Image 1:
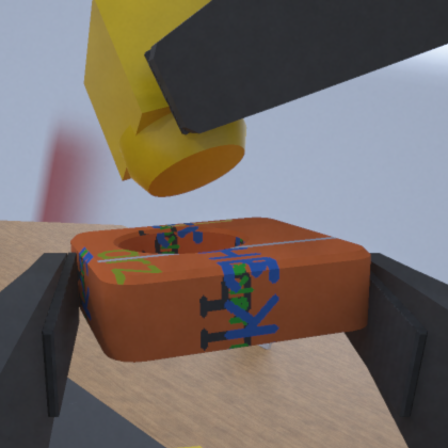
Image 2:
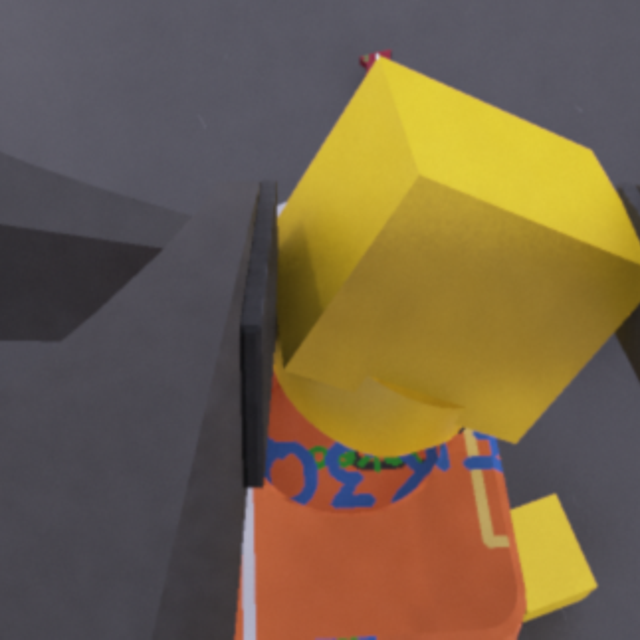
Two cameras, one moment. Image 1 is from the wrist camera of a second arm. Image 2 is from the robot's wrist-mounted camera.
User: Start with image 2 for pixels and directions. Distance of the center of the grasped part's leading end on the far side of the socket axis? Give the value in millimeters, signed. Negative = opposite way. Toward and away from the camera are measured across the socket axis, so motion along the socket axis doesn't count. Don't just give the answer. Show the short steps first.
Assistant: Image 2: leading end at (350, 383), socket at (344, 415)
Image 1: leading end at (196, 172), socket at (180, 238)
Let g be the gap along the axis, d the offset away from image 2's camera, and s the offset to the right in image 2
s ≈ 0.7 mm
In image 2 it looks 4.1 mm out along the axis: 0.52 g + 0.85 d = 4.1
In image 1 it looks 15.0 mm out along the axis: 0.98 g - 0.04 d + 0.19 s = 15.0
Solving: g = 15.0 mm, d = -4.3 mm
=> -4.3
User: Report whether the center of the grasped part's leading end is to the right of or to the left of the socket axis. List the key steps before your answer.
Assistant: Leading end at (350, 383), socket at (344, 415)
Gap along the axis ≈ 15.0 mm
Pushed straight in, it lands at (348, 442)
Its miss has a component of 5.0 px right
Scale that way ≈ 7.0 px/mm
Offset = 5.0 / 7.0 = 0.7 mm
=> Right
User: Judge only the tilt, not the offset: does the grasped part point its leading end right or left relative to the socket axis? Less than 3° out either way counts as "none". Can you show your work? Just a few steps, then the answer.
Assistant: Leading end at (350, 383)
30 mm back along its center line: (475, 216)
If it were straight, that would be at (357, 234)
The difference has a component of 121.1 px right
At about 8.72 px/mm, that's 121.1 / 8.72 = 13.9 mm
Its tail end leans asin(13.9 / 30) = 28° that way, so its leading end points left
=> Left
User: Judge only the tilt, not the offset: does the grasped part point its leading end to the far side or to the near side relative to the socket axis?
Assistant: Near side
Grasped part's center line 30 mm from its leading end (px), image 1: (149, 62)
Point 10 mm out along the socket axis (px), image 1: (179, 195)
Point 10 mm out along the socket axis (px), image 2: (345, 376)
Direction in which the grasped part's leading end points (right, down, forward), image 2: [-0.48, 0.76, 0.45]
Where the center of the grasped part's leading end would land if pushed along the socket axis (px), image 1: (198, 237)
